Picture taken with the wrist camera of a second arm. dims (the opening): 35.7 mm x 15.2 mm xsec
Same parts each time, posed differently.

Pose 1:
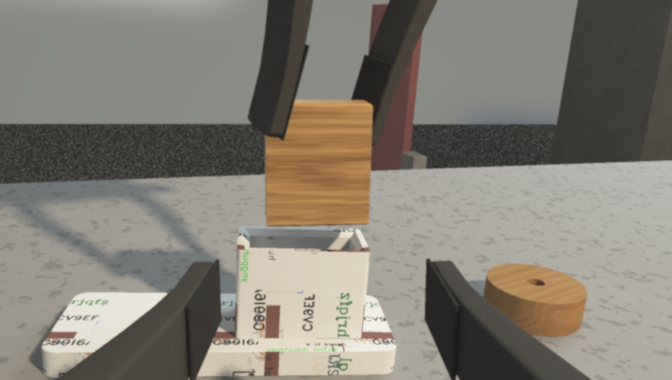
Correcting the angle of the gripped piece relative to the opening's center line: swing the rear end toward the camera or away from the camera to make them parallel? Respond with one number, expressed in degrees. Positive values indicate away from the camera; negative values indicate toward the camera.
-2
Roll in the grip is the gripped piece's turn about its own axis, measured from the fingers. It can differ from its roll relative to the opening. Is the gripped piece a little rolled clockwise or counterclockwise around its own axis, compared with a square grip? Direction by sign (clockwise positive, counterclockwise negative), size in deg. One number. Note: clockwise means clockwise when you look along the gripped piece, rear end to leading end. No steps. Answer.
32
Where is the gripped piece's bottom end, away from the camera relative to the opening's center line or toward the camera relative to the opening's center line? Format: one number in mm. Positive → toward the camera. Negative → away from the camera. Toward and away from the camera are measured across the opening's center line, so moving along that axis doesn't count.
-0.2
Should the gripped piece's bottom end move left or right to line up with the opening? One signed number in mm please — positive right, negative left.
-4.3
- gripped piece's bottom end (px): [316, 220]
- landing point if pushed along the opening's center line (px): [315, 239]

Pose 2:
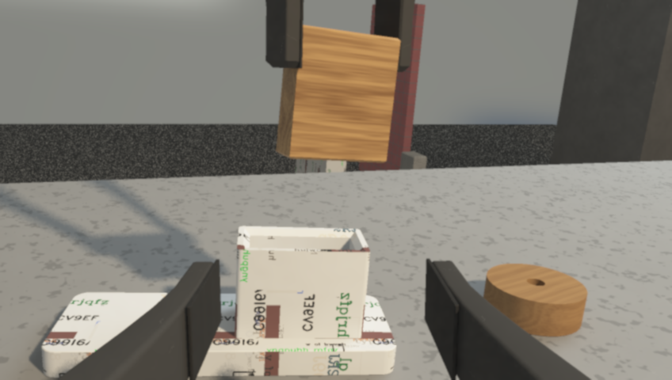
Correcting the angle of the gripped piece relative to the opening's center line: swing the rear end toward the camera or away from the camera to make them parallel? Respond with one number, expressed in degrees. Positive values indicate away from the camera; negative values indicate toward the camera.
-5
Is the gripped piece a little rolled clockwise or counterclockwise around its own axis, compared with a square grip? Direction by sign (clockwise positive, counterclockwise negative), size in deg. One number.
8
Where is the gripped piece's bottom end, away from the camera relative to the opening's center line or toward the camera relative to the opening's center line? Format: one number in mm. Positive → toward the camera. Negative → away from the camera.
0.6
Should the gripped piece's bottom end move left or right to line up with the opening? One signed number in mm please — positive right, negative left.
-7.9
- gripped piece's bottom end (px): [331, 157]
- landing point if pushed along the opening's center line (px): [325, 240]

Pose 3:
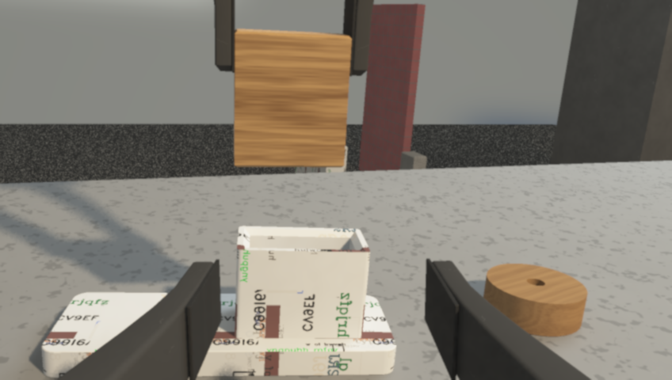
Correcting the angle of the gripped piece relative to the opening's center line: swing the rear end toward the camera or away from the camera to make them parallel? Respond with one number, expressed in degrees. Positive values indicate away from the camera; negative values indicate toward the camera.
2
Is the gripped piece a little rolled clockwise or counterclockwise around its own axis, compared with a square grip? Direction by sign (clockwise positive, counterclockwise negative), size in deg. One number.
0
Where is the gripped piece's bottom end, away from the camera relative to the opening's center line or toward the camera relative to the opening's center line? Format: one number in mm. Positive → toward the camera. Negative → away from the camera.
6.0
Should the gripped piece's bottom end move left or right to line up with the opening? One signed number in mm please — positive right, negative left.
6.1
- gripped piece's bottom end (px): [288, 162]
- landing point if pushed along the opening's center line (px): [283, 244]

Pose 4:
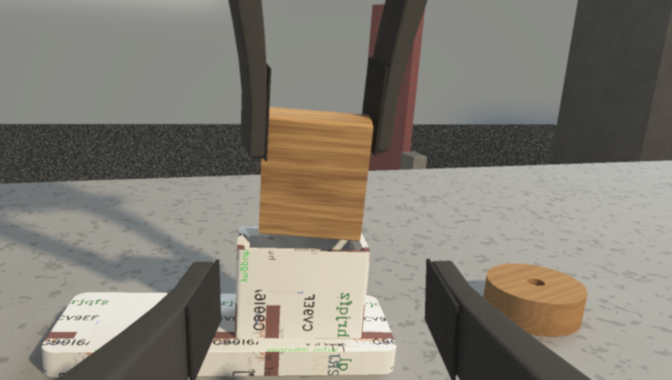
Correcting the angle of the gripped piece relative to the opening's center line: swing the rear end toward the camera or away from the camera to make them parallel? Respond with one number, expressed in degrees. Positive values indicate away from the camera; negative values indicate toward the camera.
6
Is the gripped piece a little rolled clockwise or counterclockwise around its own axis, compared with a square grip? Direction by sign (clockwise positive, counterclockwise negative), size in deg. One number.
20
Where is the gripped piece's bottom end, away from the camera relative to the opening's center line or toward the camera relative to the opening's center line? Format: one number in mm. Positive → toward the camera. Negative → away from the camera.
-0.5
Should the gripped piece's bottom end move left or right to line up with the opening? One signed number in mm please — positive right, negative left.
-2.5
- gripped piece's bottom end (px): [310, 229]
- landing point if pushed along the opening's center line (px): [309, 238]

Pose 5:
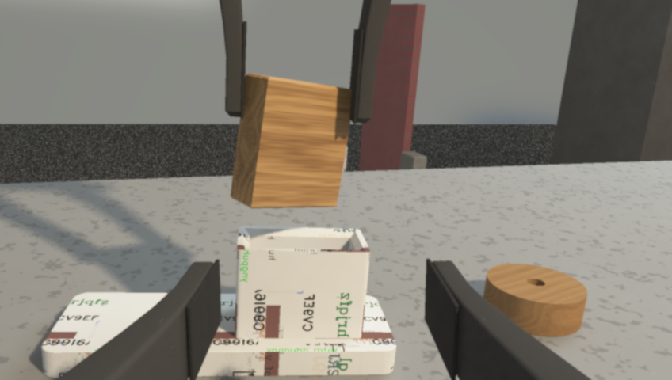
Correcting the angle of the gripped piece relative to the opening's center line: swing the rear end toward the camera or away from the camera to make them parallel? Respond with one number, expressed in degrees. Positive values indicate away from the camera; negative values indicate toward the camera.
-4
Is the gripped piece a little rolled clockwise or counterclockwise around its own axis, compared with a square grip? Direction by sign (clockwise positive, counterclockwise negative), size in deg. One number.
-31
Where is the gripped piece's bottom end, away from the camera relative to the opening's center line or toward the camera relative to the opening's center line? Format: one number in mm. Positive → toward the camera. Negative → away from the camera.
2.3
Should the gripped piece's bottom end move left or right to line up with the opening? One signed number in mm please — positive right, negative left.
6.6
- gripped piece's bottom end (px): [284, 203]
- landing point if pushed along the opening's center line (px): [282, 240]
